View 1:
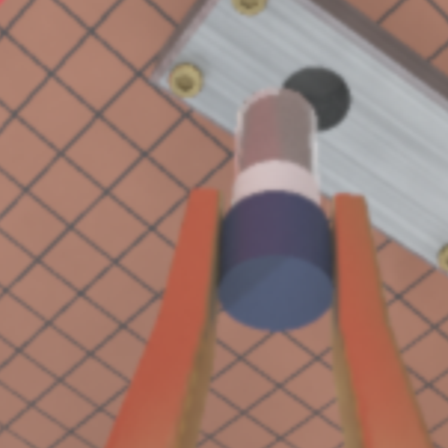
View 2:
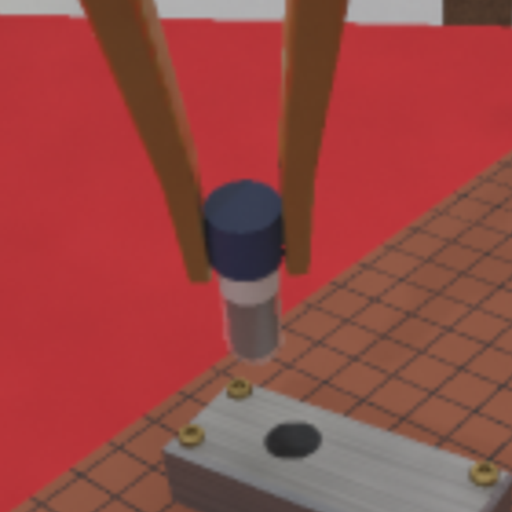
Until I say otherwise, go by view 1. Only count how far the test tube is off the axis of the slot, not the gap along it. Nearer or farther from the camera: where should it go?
farther
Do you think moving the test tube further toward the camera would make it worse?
Yes
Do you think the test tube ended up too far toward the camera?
Yes
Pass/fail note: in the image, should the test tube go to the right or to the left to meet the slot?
To the right
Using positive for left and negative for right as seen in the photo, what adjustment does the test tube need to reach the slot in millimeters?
-7 mm
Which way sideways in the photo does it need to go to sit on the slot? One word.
right
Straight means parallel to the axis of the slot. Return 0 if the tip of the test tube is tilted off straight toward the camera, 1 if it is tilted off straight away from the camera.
0
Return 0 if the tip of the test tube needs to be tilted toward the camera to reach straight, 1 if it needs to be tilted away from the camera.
1
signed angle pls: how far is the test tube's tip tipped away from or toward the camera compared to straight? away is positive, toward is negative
-12°
